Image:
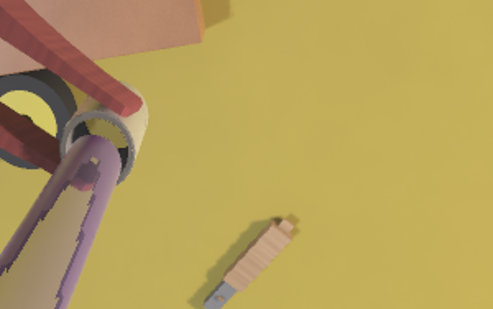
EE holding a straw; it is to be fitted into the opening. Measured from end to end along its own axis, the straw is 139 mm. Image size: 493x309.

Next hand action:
It's lined up and straight, so push it straight in.

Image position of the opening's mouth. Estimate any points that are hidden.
[97, 151]

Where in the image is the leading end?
[93, 163]

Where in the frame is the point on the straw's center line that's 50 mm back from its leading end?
[52, 243]

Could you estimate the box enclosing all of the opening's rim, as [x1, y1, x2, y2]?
[65, 118, 128, 183]

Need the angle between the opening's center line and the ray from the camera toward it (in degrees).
14°

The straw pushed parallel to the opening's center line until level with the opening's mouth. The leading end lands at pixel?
[100, 150]
